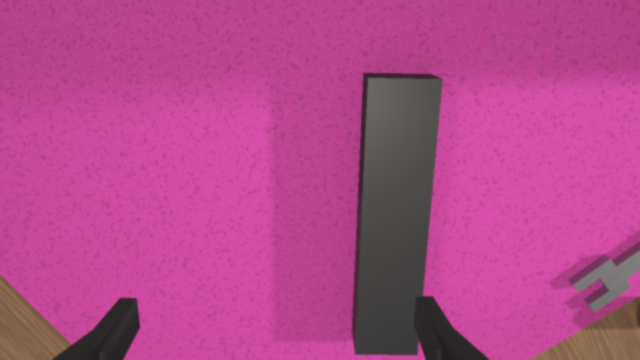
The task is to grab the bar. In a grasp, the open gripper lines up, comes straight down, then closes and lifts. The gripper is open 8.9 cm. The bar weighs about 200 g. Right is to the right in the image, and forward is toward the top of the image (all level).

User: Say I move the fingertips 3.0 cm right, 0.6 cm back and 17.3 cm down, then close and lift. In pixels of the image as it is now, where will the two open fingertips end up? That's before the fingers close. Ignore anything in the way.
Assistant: (270, 171) and (408, 171)

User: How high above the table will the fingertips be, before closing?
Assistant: 0.6 cm

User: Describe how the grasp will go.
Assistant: A finger hits the bar on the way in.

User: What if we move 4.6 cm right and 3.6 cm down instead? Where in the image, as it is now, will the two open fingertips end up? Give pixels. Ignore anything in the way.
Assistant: (287, 260) and (513, 259)

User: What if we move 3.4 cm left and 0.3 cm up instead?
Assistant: (27, 319) and (310, 317)
